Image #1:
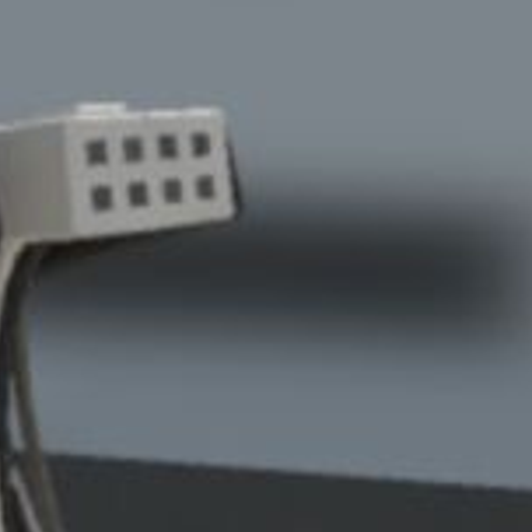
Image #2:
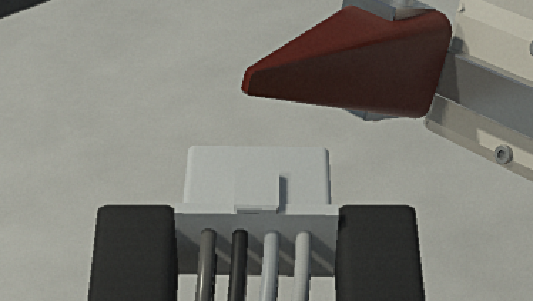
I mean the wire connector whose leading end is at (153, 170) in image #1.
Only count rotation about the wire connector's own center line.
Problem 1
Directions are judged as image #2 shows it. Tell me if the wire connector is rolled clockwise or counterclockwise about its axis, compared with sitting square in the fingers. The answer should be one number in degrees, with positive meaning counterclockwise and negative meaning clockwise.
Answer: -0.1
